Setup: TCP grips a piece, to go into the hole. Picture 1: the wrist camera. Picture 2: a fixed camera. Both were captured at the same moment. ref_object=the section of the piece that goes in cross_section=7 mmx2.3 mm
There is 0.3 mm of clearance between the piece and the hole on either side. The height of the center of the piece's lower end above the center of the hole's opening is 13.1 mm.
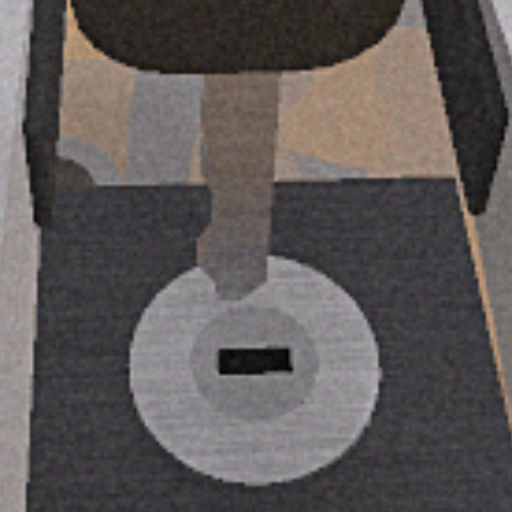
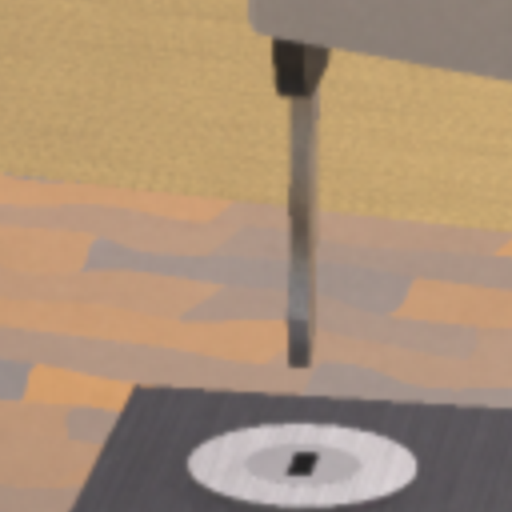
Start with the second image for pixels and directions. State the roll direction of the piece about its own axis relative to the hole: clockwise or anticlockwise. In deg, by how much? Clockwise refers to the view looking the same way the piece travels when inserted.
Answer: 0°

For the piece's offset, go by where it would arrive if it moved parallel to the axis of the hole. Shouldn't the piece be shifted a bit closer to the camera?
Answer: No
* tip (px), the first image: (227, 290)
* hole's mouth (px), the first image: (254, 361)
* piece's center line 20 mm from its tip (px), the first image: (232, 158)
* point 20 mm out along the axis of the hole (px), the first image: (262, 246)
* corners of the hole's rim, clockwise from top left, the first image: (216, 350), (290, 347), (292, 372), (218, 375)
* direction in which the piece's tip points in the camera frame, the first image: [-0.03, 0.74, 0.67]
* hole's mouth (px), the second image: (302, 464)
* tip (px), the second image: (300, 364)
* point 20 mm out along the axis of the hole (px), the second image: (305, 296)
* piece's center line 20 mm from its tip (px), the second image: (302, 192)
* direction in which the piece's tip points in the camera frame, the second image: [-0.04, 0.94, 0.33]
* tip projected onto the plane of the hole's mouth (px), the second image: (298, 474)
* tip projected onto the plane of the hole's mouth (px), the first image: (224, 362)

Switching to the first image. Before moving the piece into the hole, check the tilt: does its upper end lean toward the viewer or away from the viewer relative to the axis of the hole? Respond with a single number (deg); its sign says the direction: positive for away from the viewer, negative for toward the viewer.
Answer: 0
